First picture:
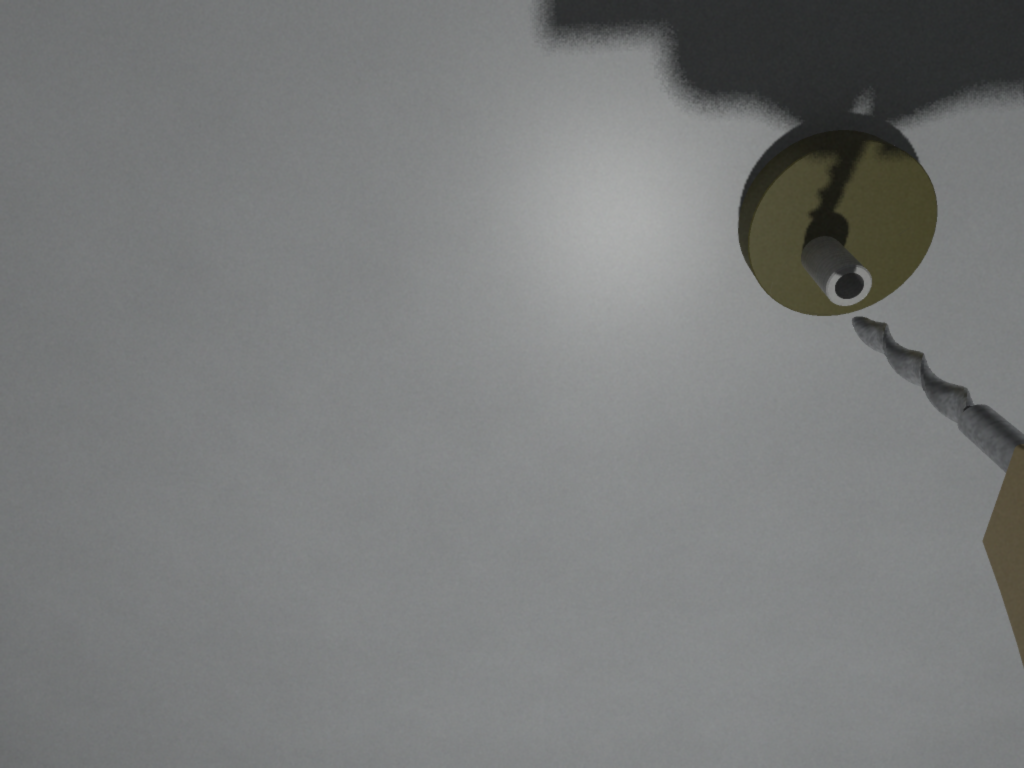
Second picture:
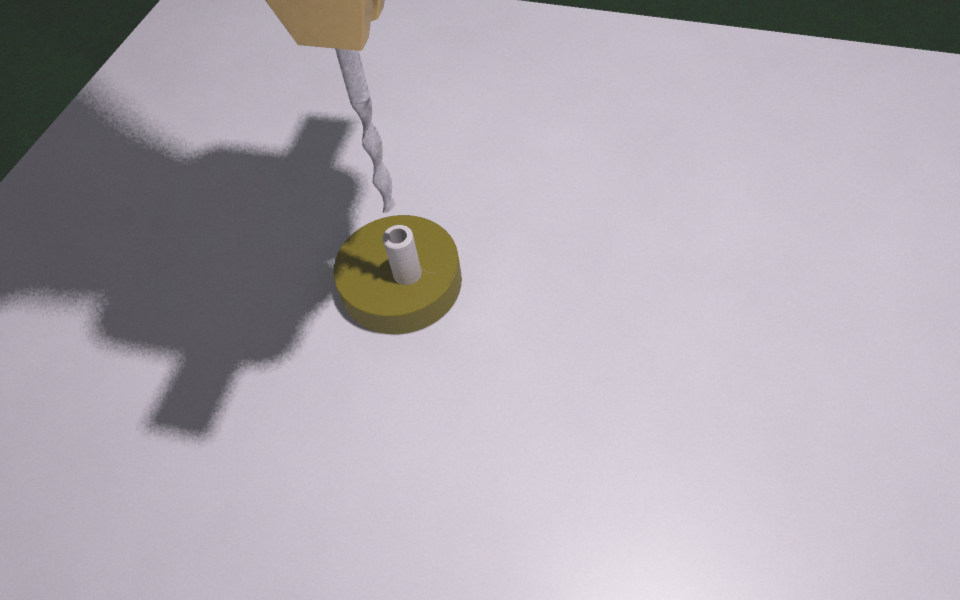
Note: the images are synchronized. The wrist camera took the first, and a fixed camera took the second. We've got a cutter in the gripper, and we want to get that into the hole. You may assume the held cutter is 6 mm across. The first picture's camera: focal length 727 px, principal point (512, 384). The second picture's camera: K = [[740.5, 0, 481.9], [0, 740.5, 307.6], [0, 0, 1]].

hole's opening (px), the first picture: (849, 286)
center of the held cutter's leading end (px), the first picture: (863, 323)
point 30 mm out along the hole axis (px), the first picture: (898, 339)
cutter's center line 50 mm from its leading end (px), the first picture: (999, 440)
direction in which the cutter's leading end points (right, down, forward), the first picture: [-0.01, -0.45, 0.89]
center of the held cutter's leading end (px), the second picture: (389, 207)
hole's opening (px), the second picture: (397, 236)
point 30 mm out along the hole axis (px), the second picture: (381, 176)
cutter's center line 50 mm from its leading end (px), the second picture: (354, 76)
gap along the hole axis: 19 mm
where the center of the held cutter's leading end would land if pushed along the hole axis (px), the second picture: (398, 242)
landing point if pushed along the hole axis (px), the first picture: (836, 291)

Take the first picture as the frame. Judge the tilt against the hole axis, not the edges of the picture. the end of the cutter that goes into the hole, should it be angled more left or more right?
right

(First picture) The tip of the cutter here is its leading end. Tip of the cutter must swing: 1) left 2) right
2

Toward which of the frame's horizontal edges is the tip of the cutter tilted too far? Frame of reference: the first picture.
Toward the bottom edge

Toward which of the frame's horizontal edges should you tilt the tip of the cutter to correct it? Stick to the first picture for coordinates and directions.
Toward the top edge

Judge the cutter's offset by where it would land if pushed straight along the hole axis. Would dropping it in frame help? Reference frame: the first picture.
No

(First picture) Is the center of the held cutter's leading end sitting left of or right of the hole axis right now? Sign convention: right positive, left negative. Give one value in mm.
-3

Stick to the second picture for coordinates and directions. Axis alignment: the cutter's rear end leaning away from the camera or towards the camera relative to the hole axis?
away

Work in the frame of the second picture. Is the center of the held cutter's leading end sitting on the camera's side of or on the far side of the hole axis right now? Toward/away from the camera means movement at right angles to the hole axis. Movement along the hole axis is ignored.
camera's side

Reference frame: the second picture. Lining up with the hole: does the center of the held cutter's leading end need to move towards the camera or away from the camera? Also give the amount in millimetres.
away, 3 mm
